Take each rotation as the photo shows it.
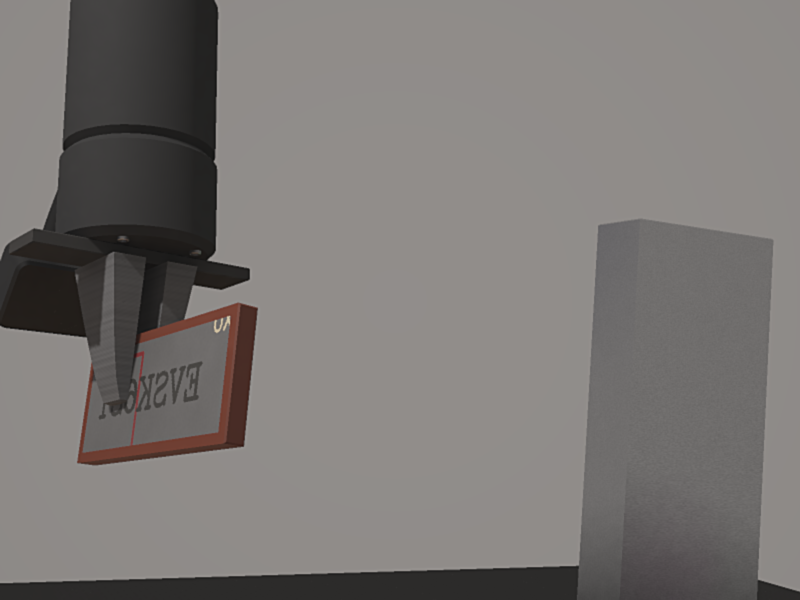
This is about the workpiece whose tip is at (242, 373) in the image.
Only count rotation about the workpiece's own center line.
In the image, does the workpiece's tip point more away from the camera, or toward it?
Toward
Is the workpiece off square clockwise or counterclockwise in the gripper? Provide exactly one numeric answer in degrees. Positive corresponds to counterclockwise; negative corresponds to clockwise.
-5.4
